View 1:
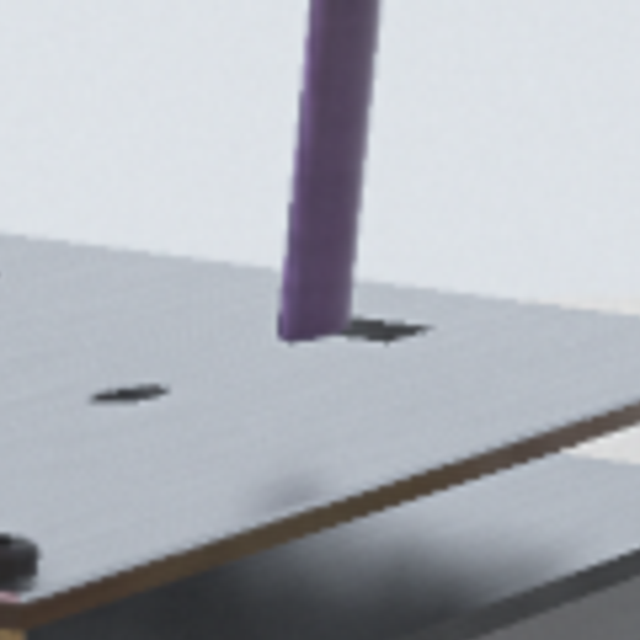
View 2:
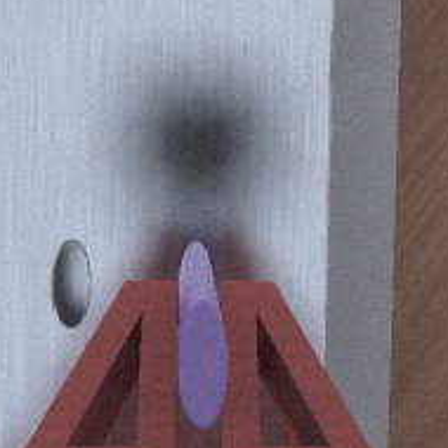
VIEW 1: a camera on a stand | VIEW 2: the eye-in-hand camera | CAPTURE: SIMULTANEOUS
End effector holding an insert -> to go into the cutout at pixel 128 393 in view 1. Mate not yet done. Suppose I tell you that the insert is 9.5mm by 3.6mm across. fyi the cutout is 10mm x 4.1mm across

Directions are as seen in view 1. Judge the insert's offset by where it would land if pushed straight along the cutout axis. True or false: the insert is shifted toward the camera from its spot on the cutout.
True

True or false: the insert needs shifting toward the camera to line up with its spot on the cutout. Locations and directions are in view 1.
False

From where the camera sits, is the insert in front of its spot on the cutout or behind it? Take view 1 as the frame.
in front

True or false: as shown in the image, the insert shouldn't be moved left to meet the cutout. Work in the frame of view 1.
False
